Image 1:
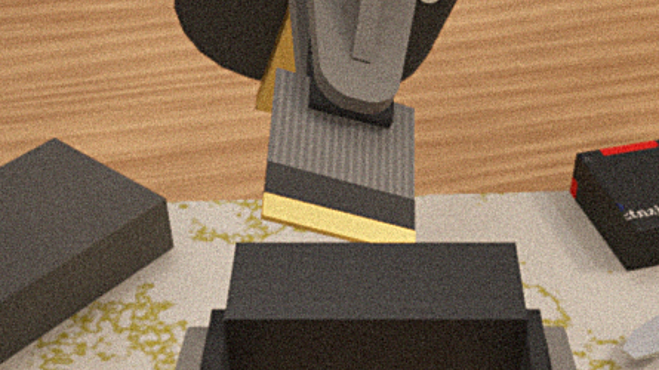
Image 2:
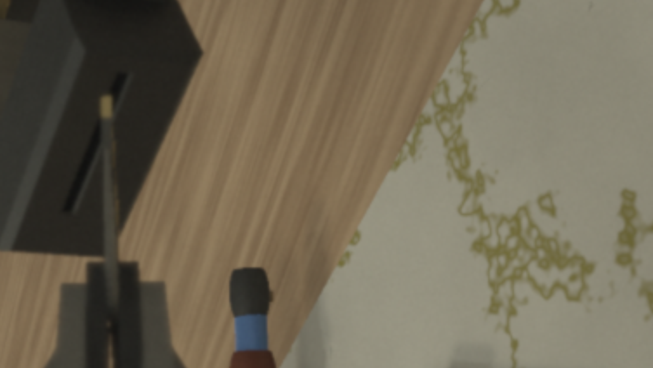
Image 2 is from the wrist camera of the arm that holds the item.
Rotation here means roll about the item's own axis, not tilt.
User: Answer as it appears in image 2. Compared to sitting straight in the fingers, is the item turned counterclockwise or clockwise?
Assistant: counterclockwise
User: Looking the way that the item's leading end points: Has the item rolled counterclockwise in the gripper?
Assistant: yes
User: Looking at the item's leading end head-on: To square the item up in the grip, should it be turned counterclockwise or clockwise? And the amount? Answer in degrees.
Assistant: counterclockwise, 2°
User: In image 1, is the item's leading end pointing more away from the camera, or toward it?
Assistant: toward
